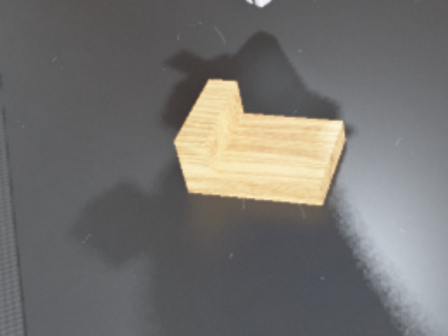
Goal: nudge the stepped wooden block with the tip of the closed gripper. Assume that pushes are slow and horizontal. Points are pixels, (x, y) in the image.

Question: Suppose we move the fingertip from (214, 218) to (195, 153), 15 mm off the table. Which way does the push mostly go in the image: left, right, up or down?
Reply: up

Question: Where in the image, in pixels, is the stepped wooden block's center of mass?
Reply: (252, 148)

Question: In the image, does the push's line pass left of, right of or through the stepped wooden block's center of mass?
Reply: Left of it

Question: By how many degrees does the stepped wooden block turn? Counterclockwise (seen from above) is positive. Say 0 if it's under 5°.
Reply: -30
